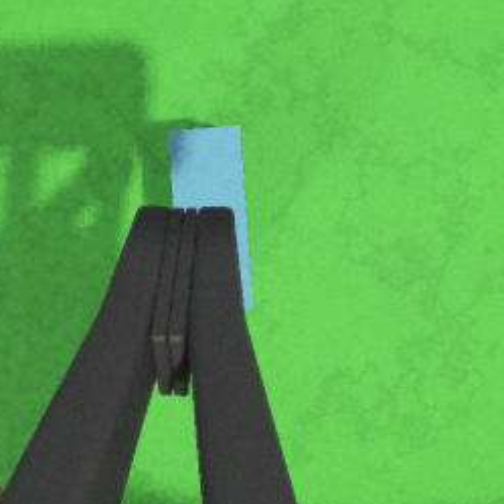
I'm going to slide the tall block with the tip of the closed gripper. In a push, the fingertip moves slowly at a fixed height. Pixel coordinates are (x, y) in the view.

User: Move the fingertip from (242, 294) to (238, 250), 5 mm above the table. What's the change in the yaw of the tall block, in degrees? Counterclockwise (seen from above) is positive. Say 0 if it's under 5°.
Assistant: 0
